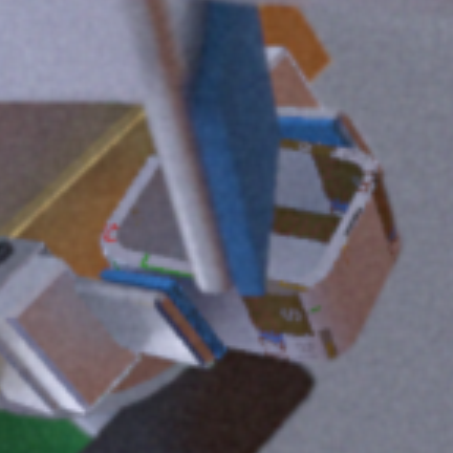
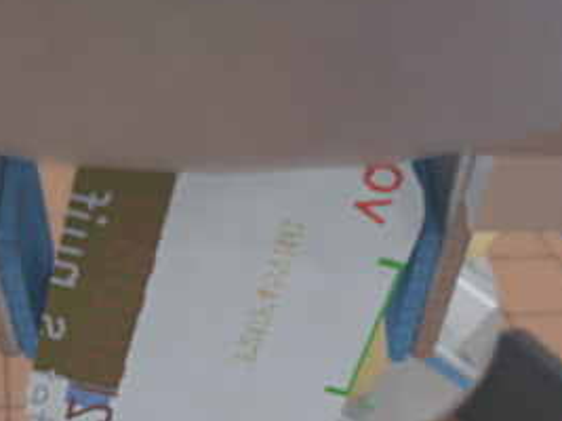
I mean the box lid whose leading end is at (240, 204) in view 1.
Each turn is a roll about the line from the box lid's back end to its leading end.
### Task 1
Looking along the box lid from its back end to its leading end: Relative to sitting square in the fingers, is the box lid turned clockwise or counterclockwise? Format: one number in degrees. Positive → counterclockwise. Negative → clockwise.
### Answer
-15
